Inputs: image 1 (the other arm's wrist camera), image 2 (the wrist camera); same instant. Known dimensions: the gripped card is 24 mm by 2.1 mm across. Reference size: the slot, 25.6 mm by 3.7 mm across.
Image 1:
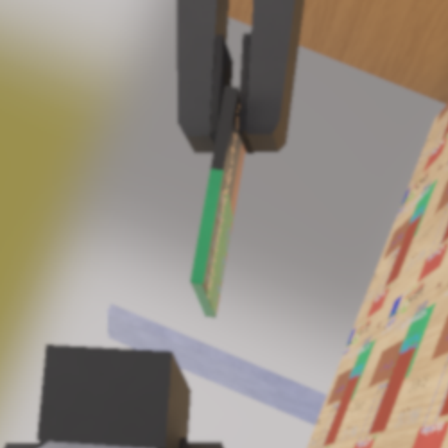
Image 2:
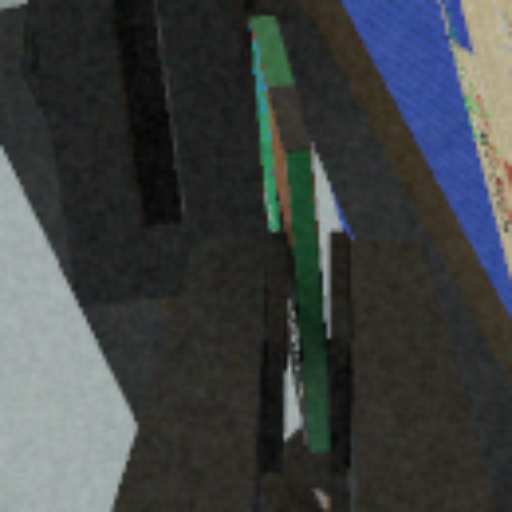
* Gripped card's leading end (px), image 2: (273, 147)
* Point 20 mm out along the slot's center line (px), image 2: (125, 179)

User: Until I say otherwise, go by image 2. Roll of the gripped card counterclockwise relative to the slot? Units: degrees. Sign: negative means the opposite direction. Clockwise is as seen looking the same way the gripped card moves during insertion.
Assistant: -2

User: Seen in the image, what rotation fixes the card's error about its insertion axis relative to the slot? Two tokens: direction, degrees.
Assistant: anticlockwise 2

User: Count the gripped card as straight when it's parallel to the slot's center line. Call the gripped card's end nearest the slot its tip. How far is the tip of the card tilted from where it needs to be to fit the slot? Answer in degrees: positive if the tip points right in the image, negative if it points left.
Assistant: -6°

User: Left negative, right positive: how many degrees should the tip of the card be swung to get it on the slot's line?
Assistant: 6°

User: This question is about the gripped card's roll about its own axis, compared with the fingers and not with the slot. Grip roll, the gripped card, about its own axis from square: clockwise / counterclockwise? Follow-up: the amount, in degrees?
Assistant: Counterclockwise, 5°
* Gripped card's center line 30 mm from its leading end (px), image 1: (234, 129)
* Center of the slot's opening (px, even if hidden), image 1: (126, 370)
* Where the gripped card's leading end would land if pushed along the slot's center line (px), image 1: (199, 372)
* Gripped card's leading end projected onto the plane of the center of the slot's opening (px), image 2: (276, 102)
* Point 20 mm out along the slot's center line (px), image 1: (136, 251)
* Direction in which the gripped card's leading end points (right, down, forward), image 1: [-0.19, 0.97, -0.18]
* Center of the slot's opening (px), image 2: (145, 97)
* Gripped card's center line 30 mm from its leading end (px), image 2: (307, 293)
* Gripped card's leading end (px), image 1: (203, 301)
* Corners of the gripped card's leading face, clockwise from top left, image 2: (249, 17), (274, 14), (296, 273), (272, 276)

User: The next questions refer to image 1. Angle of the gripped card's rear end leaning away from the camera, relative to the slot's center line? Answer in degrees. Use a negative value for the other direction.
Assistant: -1
